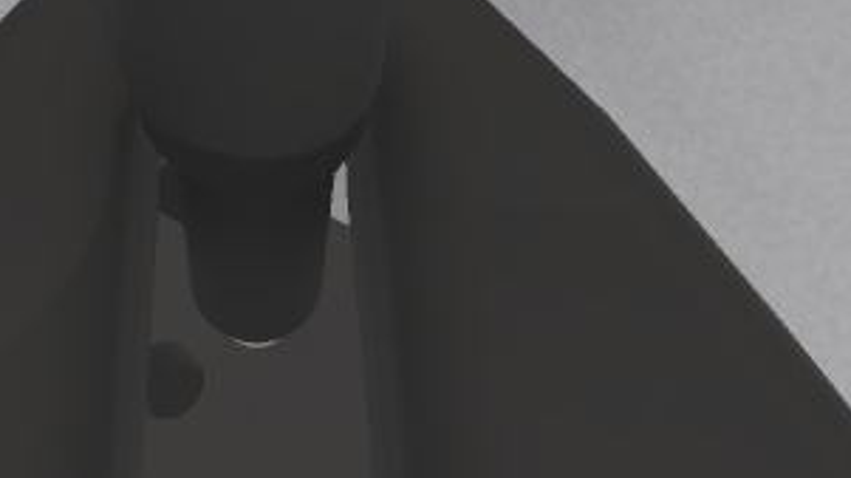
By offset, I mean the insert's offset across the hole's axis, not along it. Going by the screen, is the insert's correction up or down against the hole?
The correction is down on the screen.
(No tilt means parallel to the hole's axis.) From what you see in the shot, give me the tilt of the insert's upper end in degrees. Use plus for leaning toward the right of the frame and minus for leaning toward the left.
8°
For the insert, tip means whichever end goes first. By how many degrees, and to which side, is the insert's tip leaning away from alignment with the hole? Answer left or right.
8 degrees, left
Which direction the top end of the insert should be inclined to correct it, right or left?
It should be inclined to the left.
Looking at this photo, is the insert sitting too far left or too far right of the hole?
It's sitting too far right.
